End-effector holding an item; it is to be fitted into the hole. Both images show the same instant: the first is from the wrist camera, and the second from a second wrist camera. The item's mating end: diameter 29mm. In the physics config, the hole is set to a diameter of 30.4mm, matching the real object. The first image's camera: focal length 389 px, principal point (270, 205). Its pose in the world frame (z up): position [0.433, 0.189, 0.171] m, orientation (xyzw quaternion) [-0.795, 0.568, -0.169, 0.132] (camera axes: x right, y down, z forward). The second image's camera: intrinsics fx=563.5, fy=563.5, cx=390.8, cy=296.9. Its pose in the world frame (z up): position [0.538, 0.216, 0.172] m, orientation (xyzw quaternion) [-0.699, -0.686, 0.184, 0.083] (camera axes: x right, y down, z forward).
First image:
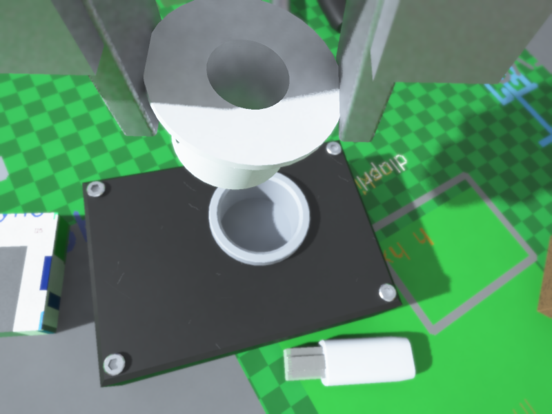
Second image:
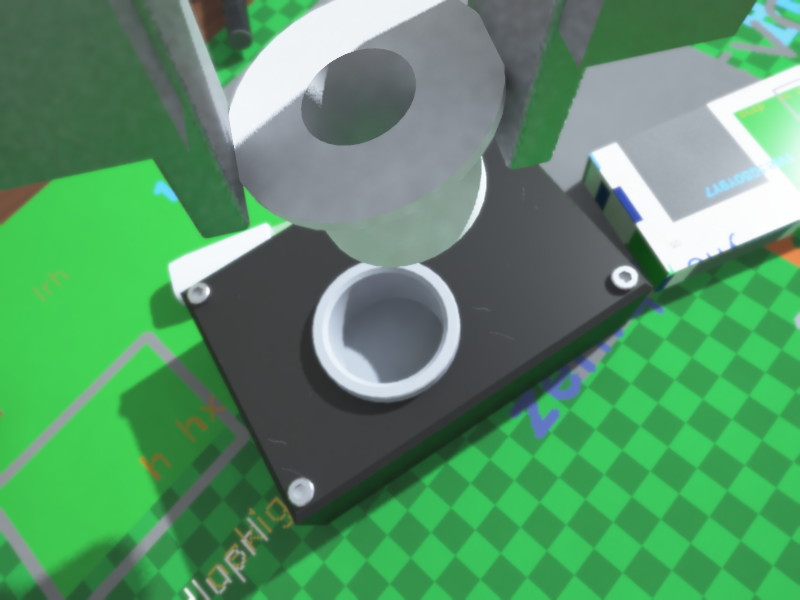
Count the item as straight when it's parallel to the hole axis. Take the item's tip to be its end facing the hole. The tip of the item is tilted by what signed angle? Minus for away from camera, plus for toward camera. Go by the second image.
+3°

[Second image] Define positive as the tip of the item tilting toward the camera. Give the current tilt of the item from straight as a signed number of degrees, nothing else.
3
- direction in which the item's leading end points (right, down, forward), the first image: [-0.23, 0.34, 0.91]
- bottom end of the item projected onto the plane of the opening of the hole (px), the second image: (427, 302)
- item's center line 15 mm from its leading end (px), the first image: (241, 99)

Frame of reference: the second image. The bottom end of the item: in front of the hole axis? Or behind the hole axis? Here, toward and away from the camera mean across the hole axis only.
behind
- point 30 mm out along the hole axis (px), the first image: (269, 175)
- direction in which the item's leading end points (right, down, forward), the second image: [0.27, 0.38, 0.89]
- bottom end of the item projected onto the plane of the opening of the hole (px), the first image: (227, 216)
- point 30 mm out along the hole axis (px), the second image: (362, 277)
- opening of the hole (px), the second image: (384, 324)
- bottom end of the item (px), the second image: (401, 190)
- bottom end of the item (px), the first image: (231, 135)
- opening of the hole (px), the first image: (260, 212)

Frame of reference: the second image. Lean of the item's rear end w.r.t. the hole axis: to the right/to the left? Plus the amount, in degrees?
left, 7 degrees
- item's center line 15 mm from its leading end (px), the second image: (375, 135)
